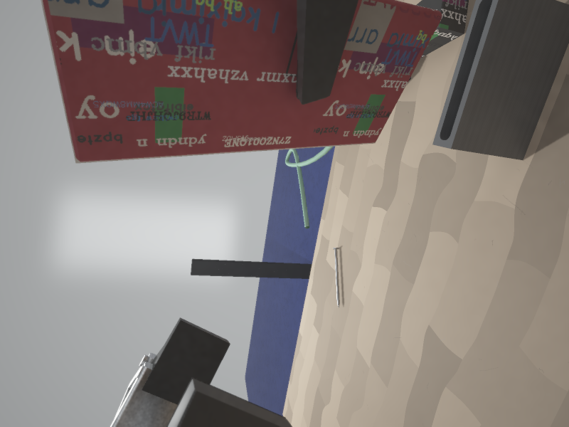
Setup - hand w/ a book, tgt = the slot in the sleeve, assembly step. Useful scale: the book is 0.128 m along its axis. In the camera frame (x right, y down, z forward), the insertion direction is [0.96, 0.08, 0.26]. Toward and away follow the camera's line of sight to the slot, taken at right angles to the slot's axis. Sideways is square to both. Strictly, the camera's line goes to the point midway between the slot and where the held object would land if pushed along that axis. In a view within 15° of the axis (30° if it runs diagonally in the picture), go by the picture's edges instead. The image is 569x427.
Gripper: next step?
Swing the book's back end 5° up in the image and 19° away from the camera, pivoting on its tip. Turn it 26° counterclockwise, as seen from its back end. Shift the book 10 mm up in the image. Then push it straight in.

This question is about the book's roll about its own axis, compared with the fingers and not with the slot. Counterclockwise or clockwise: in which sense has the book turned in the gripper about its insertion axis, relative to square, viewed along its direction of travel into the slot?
Counterclockwise

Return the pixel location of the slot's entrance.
[464, 72]

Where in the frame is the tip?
[402, 85]

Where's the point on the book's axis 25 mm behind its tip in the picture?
[359, 82]

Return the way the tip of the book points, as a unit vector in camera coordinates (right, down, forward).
[0.86, -0.15, 0.49]

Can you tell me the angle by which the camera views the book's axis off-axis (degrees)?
41

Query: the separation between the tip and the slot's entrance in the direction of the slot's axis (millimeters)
28

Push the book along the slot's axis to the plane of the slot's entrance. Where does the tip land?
[454, 96]

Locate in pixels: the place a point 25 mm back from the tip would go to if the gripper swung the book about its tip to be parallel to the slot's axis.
[350, 74]
